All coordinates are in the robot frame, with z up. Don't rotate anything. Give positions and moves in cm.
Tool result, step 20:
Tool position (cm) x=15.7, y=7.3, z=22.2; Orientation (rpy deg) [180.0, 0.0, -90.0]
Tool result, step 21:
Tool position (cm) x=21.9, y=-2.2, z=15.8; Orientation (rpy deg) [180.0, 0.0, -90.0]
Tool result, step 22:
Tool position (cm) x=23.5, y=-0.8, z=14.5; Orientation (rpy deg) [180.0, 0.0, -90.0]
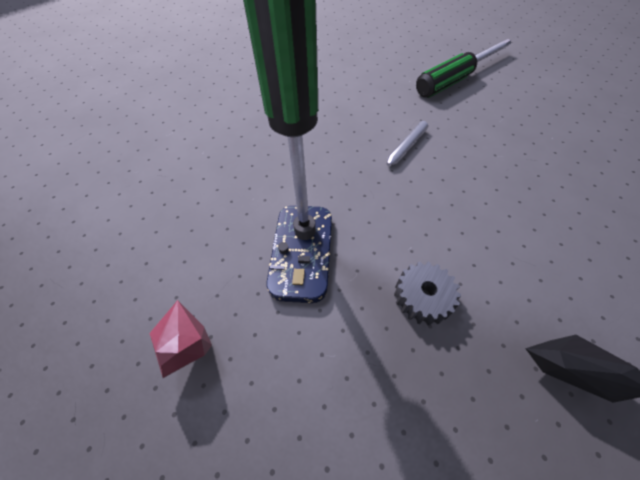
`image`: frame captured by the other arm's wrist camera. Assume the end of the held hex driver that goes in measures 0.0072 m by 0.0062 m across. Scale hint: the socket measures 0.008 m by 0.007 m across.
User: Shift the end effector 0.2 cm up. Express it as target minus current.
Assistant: x=0.0, y=0.0, z=0.2
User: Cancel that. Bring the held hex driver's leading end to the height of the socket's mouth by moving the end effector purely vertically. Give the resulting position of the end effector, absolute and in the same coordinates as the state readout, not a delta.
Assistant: x=23.5, y=-0.8, z=14.0
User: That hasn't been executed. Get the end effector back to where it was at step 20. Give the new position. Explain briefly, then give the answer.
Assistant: Now at x=23.5, y=-0.8, z=14.5
Move by x=-7.8, y=8.1, z=7.7
x: 23.5 - 7.8 = 15.7
y: -0.8 + 8.1 = 7.3
z: 14.5 + 7.7 = 22.2
Final answer: x=15.7, y=7.3, z=22.2
